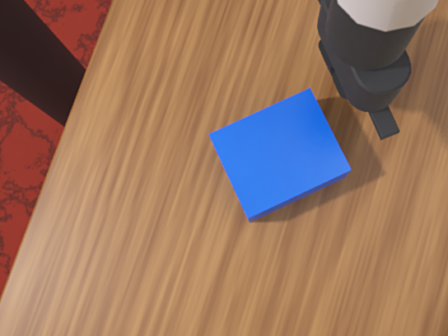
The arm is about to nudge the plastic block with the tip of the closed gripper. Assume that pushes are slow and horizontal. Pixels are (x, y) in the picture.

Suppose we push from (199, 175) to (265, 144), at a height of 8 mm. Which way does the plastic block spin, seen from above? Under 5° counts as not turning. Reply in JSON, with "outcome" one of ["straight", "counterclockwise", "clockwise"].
{"outcome": "clockwise"}

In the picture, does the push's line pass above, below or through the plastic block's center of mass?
Above it

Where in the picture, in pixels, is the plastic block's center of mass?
(279, 156)
